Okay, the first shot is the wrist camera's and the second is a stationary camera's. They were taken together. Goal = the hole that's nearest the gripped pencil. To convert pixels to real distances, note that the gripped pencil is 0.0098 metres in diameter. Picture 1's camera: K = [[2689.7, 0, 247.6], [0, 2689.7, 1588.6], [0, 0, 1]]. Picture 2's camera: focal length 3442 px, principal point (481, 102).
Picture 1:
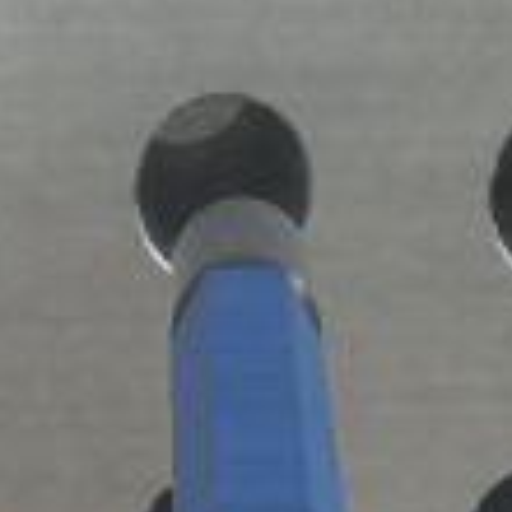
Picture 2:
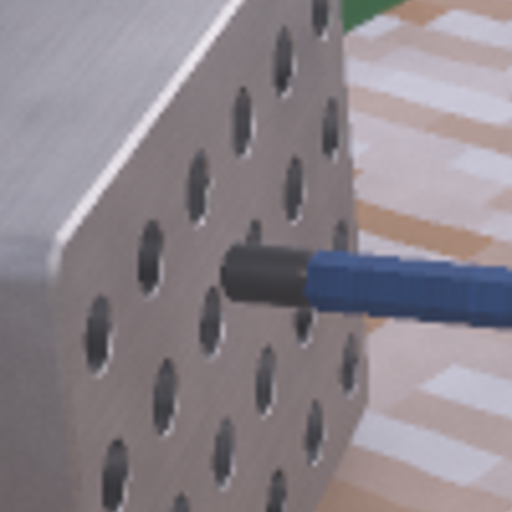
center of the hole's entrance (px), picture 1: (224, 193)
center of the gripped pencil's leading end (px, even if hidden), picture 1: (241, 270)
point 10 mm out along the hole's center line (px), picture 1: (238, 234)
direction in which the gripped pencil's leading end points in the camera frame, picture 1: [-0.02, -0.67, 0.74]
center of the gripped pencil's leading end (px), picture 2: (229, 271)
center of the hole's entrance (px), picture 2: (151, 258)
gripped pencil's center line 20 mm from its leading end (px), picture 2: (345, 282)
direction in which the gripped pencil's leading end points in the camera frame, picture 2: [-0.95, -0.08, 0.30]
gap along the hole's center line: 13 mm
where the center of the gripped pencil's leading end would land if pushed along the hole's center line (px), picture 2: (152, 266)
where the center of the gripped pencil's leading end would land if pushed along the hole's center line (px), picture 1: (223, 215)
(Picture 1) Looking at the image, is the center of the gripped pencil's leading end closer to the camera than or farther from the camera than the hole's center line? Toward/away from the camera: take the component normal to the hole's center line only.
farther
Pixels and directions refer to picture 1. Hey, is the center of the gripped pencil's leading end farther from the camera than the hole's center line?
yes
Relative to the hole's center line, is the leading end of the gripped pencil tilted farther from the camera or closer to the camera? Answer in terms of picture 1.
farther
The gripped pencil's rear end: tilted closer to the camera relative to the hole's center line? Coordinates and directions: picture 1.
yes
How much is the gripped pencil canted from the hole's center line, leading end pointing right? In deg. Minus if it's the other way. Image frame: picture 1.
+4
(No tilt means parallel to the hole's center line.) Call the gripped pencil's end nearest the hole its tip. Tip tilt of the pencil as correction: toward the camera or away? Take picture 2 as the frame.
As correction, the tip should be tilted 4° toward the camera.
